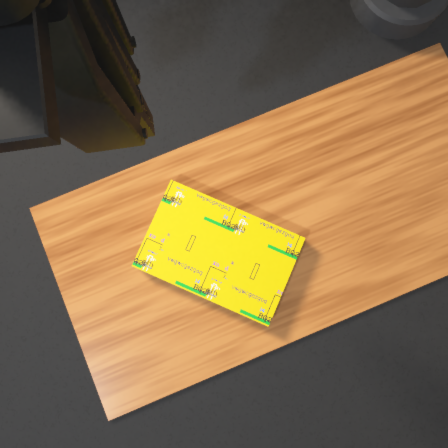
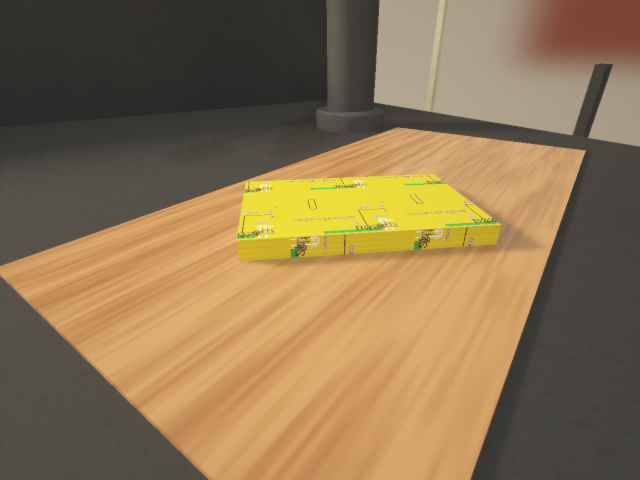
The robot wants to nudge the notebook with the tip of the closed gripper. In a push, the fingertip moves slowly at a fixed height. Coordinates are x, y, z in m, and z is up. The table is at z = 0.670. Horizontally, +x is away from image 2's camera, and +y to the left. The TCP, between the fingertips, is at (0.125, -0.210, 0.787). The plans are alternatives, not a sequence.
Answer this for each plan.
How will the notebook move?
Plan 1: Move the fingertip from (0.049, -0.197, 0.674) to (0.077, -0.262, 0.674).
It slides along with almost no turn.
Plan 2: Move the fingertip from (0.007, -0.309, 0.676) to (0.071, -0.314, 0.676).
It slides, and turns counterclockwise by about 20° (seen from above).
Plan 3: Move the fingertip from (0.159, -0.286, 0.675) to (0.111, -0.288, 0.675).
It slides along with almost no turn.
